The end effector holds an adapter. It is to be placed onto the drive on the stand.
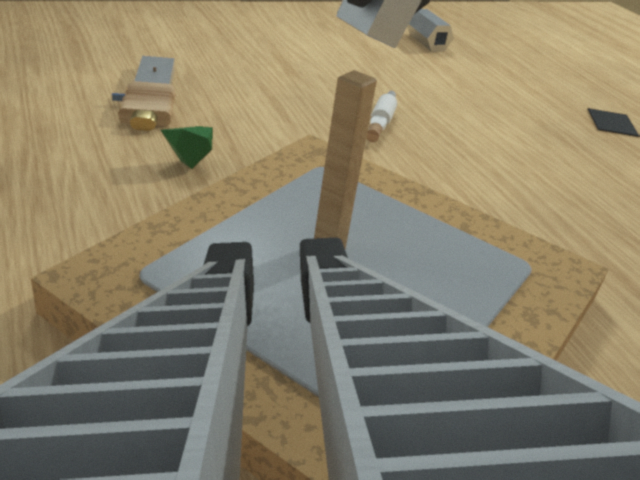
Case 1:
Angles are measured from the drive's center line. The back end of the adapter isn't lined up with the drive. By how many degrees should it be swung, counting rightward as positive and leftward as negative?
-18°

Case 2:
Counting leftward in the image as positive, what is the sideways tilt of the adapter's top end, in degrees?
-18°

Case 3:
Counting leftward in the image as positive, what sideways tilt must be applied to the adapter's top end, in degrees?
18°

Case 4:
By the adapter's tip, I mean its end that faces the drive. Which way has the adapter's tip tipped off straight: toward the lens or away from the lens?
Toward the lens, by 12°.

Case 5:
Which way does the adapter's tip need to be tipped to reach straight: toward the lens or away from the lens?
Away from the lens, by 12°.

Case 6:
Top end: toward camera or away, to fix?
toward

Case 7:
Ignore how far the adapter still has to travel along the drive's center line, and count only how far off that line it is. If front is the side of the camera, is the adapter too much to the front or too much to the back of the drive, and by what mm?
Too much to the front, 2.6 mm.

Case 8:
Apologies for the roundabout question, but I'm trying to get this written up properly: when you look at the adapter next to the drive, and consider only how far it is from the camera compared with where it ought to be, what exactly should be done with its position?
Move it farther from the camera

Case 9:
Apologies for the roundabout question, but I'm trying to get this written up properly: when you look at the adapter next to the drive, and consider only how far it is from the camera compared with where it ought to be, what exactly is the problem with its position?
It's too close to the camera
